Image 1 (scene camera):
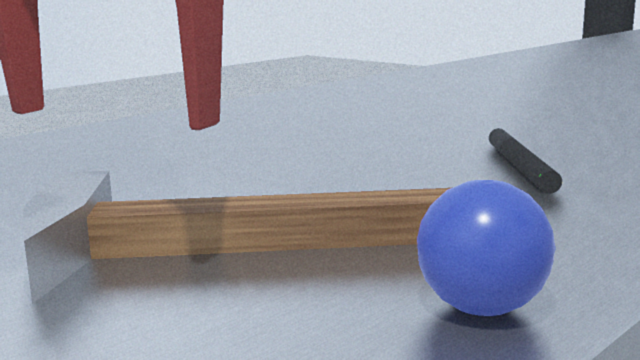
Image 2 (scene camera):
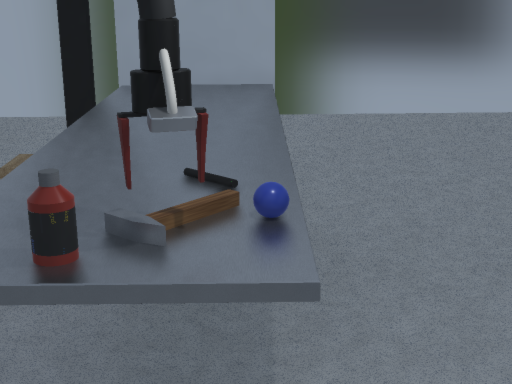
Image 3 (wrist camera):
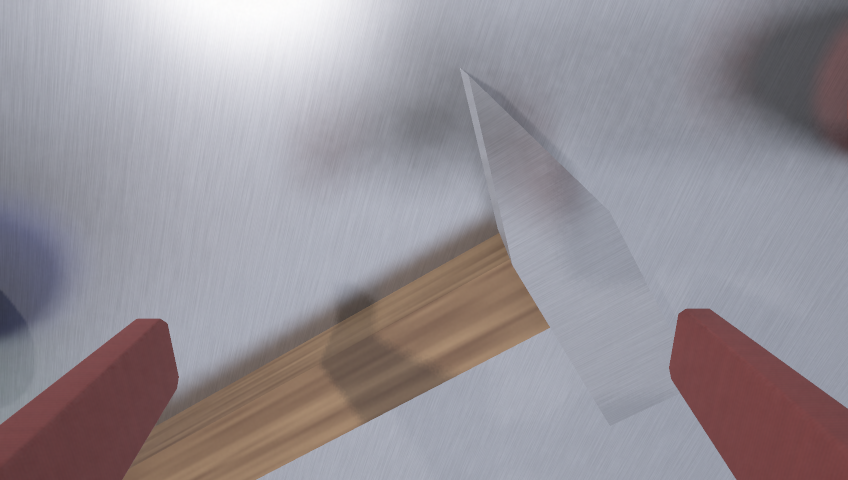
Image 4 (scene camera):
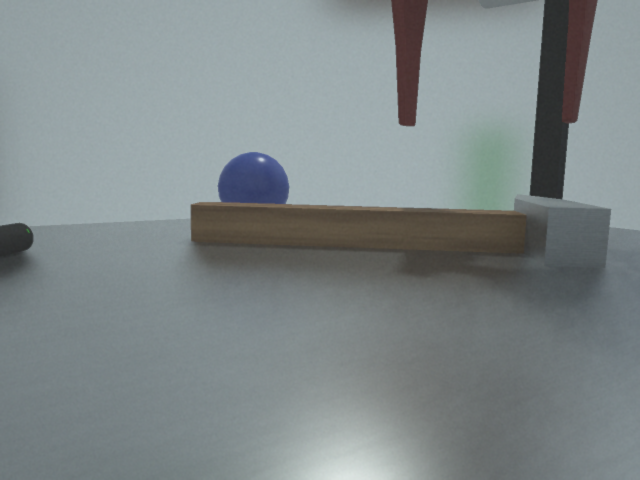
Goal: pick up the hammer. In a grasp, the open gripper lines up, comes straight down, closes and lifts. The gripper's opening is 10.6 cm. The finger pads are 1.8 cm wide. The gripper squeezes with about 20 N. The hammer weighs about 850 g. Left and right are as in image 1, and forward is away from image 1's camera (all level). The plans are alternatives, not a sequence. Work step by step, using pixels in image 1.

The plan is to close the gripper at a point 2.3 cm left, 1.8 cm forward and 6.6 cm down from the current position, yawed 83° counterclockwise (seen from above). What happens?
Open fingertips: (2, 265) and (158, 207)
Their height above the table: 1.4 cm
Way in: clear.
The fingers overlap it by 1.8 cm from their tips.
They meet a corner or a slope.
That's too steep for friction to hold.
Answer: It slips out of the fingers as they lift.

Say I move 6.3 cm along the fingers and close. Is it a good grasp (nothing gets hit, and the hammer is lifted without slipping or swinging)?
Open fingertips: (46, 225) and (207, 253)
Their height above the table: 1.7 cm
Way in: a finger hits the hammer at (52, 197).
Answer: No
